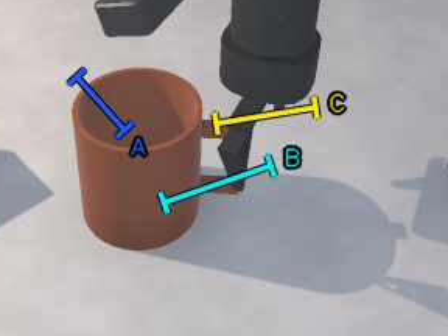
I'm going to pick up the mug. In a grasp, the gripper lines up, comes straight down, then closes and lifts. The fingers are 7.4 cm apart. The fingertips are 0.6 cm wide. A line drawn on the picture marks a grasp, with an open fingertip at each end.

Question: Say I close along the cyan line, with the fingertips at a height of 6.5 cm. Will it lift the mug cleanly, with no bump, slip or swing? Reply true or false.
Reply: false
